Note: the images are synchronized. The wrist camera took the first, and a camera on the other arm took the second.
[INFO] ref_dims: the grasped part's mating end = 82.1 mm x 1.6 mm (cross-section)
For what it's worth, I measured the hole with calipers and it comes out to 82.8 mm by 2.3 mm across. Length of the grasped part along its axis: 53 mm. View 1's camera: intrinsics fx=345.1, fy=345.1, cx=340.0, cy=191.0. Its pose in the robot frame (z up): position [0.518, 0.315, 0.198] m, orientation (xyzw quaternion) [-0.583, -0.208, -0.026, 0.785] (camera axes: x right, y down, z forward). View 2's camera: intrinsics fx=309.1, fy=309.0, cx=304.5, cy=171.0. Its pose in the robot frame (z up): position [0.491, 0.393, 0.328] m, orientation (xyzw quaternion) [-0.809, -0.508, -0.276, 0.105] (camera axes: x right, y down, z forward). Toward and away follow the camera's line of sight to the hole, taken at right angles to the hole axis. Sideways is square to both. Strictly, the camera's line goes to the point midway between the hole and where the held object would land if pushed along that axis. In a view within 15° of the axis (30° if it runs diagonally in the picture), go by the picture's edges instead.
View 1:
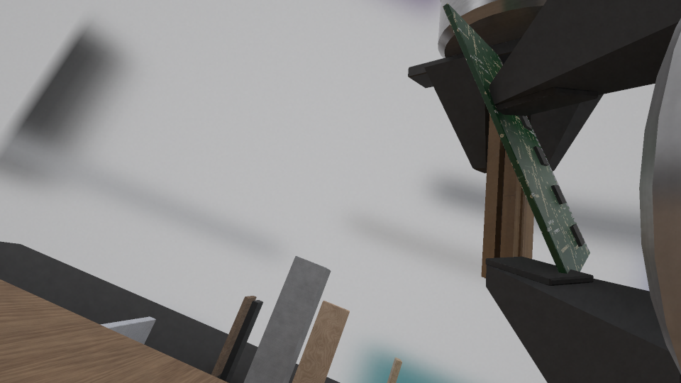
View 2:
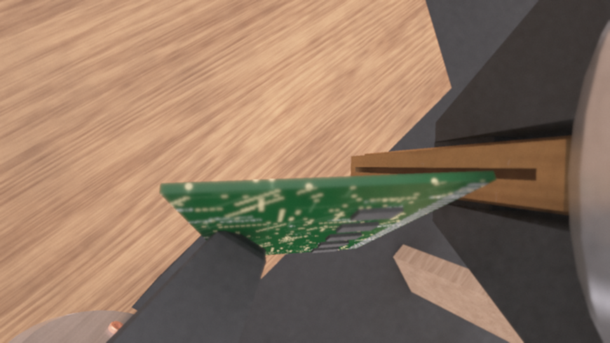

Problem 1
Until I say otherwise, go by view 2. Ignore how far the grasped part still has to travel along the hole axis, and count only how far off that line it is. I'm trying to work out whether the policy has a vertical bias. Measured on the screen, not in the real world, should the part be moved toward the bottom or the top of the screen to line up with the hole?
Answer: Top

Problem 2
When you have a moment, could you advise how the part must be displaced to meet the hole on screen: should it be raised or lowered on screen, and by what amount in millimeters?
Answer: Raised, 17 mm

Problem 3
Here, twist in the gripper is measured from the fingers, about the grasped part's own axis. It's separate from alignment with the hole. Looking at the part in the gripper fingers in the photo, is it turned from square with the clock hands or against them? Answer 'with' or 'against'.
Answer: against

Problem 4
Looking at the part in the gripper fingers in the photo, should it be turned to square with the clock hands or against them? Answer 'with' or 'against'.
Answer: with

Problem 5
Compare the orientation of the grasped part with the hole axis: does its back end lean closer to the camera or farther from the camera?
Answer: farther

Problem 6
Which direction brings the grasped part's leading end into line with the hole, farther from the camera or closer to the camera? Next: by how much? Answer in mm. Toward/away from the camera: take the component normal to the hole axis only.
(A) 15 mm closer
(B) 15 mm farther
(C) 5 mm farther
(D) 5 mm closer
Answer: C

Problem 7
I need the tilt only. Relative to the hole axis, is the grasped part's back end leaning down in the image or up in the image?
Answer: down

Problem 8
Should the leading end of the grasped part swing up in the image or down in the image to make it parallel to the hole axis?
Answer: down

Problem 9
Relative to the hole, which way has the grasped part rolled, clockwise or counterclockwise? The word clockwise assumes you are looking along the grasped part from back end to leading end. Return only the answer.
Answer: counterclockwise

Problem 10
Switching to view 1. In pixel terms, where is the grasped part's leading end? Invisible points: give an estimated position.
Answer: [539, 148]

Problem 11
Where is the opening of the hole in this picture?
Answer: [501, 170]

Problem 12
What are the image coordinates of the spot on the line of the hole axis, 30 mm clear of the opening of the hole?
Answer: [473, 159]

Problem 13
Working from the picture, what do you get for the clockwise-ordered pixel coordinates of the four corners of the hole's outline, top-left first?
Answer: [503, 78], [508, 77], [499, 265], [493, 264]

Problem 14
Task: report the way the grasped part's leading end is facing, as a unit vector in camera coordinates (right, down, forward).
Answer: [0.64, -0.01, 0.77]

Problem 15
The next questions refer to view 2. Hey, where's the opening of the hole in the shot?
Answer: [408, 171]

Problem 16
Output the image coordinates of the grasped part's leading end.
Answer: [396, 226]

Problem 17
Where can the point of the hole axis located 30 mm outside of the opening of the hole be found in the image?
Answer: [317, 168]

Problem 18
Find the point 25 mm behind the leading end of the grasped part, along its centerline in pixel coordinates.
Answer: [311, 231]

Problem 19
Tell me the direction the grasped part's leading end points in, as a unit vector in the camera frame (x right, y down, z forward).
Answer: [0.99, -0.03, 0.16]

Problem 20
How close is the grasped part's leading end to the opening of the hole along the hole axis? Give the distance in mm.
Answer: 8 mm

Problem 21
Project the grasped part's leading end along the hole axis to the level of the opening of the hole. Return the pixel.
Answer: [420, 225]

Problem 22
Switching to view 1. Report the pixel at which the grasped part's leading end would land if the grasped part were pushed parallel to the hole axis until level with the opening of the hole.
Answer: [544, 152]

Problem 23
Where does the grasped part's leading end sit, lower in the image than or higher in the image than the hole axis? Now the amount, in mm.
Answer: 14 mm higher

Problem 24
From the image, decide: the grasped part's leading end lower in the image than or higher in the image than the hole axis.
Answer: higher
